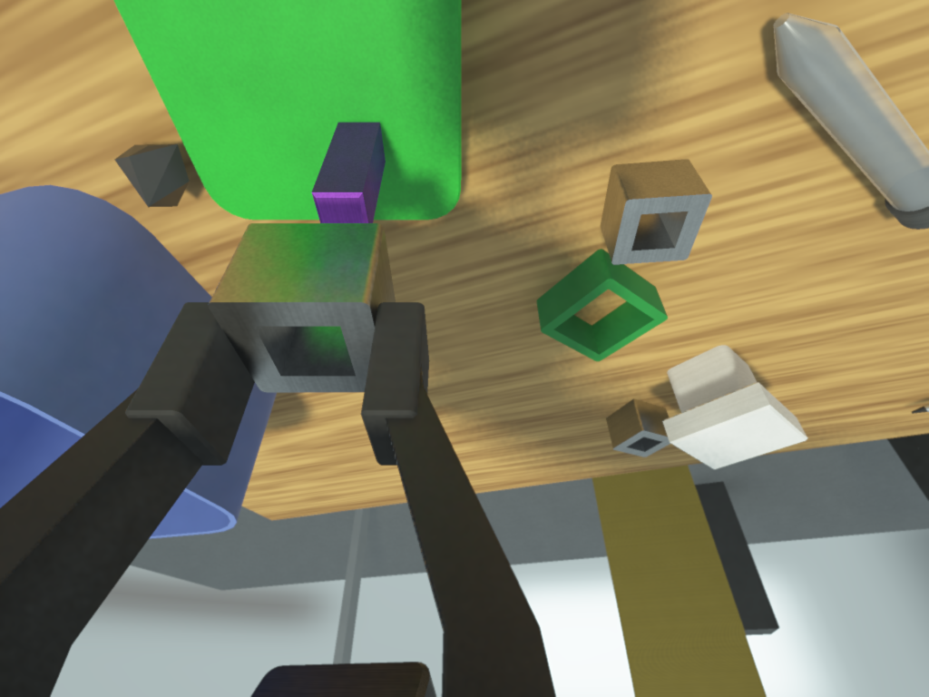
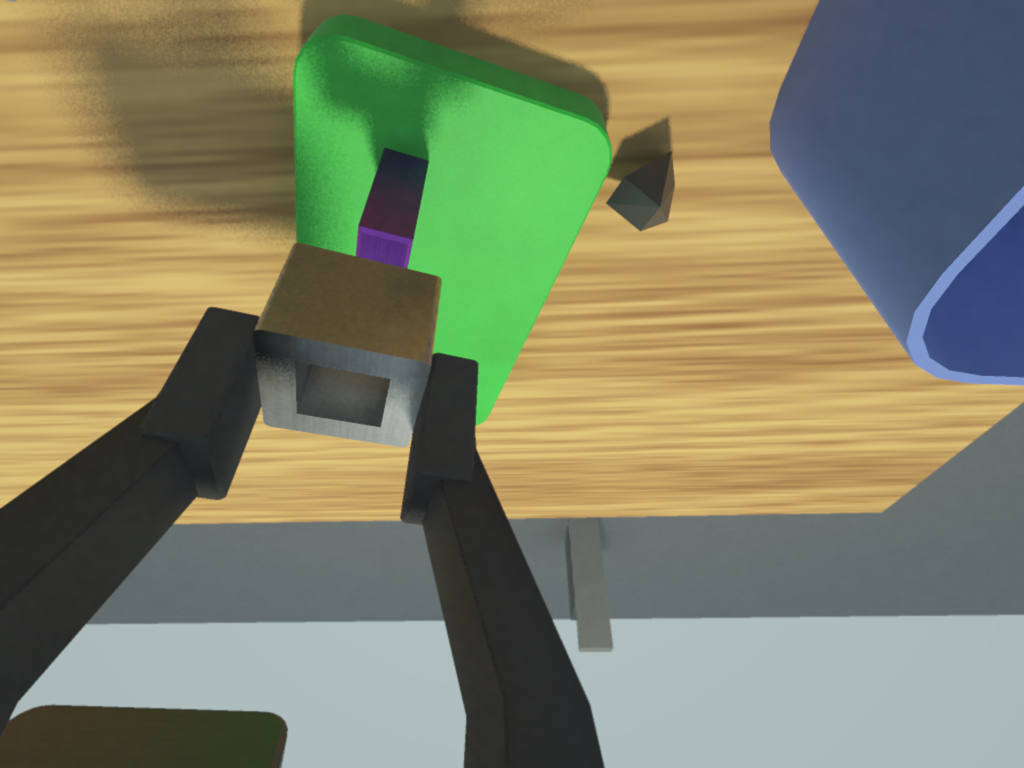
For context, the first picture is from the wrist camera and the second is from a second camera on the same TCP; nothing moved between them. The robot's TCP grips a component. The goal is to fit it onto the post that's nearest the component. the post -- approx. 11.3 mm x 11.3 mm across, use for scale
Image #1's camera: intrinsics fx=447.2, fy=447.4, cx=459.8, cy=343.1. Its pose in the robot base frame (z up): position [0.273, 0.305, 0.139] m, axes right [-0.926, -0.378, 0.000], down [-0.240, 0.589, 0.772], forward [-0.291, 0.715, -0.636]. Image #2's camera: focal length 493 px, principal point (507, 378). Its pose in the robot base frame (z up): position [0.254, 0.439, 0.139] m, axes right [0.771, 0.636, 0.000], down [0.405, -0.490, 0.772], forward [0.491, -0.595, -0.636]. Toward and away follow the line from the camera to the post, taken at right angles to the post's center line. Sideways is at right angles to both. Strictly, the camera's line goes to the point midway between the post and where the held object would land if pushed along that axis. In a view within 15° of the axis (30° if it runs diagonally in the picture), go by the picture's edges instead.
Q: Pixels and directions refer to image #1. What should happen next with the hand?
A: It's lined up and straight, so slide it straight on.
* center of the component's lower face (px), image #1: (330, 274)
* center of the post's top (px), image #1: (341, 216)
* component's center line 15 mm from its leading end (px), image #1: (315, 329)
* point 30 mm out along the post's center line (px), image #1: (314, 311)
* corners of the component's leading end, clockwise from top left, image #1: (245, 222), (383, 222), (398, 316), (287, 316)
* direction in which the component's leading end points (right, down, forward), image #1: [0.00, -0.77, 0.64]
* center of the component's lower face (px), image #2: (364, 310)
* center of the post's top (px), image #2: (382, 256)
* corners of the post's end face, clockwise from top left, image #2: (361, 232), (407, 244), (401, 278), (357, 268)
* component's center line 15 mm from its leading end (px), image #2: (348, 371)
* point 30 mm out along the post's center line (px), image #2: (354, 360)
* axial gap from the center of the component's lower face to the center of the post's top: 18 mm
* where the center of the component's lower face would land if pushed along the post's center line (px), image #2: (380, 251)
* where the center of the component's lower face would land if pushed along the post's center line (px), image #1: (344, 220)
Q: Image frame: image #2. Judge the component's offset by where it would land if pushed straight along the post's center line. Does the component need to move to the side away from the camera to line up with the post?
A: Yes
